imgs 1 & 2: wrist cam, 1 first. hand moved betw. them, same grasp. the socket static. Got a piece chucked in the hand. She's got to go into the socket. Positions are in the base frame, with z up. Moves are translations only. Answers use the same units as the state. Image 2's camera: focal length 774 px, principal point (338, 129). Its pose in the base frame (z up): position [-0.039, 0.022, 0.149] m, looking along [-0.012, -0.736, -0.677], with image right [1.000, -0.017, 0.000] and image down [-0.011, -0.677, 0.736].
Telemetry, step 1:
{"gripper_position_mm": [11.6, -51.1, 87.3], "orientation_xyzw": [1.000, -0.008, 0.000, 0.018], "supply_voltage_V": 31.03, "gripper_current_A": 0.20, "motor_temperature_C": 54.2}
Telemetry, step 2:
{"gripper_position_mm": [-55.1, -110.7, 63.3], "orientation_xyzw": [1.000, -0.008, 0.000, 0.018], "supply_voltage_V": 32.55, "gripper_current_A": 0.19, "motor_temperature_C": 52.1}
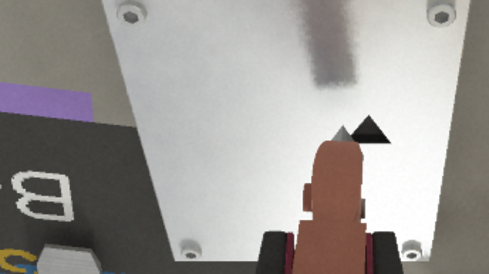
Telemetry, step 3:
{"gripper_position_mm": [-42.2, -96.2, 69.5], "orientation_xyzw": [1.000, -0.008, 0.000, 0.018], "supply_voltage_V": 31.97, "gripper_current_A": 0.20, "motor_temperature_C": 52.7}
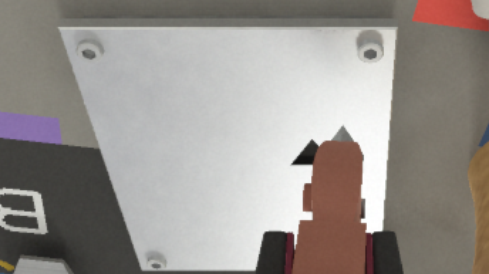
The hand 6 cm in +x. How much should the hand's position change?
[60.0, 0.0, 0.0]
